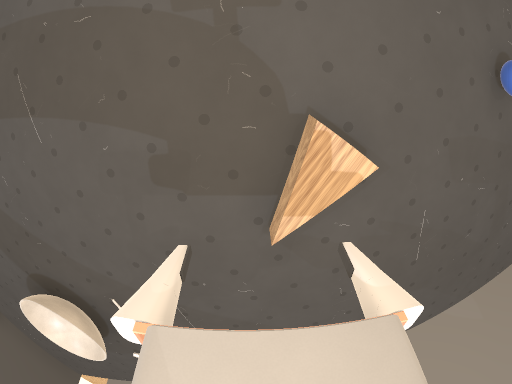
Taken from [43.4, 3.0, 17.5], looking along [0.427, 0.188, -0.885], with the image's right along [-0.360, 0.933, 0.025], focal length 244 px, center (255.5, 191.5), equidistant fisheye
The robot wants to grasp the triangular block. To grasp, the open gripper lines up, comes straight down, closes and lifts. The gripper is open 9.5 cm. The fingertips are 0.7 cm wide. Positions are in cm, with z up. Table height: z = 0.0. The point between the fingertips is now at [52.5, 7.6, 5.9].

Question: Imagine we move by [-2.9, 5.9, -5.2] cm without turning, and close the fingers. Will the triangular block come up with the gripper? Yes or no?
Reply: No

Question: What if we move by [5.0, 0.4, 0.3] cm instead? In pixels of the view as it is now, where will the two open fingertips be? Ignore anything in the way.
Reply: [183, 297] and [308, 297]

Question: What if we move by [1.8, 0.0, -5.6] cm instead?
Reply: [199, 221] and [309, 220]

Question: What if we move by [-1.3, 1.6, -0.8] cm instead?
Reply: [221, 232] and [362, 228]
